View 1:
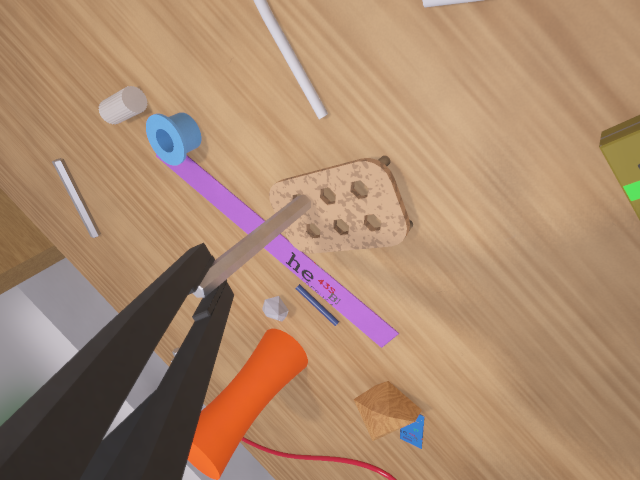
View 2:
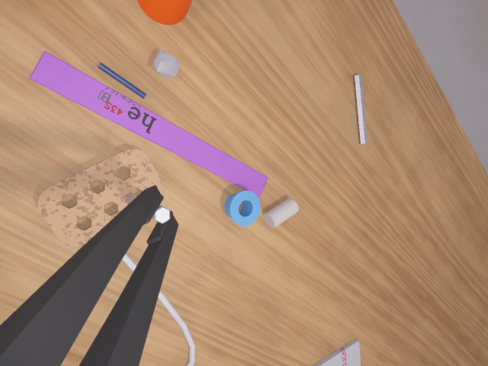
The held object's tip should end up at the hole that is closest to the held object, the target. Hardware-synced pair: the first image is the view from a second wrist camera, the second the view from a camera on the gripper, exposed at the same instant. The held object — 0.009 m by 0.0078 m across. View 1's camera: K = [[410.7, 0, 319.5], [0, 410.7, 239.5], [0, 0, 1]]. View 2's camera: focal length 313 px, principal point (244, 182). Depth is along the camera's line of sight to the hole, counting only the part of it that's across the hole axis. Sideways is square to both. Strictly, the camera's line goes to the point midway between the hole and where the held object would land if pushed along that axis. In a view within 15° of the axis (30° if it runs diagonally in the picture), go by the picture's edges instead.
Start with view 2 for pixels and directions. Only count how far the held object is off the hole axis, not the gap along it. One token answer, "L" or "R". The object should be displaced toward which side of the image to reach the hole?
R
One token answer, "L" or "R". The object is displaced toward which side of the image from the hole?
L
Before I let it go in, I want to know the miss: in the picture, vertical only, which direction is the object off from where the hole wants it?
Down
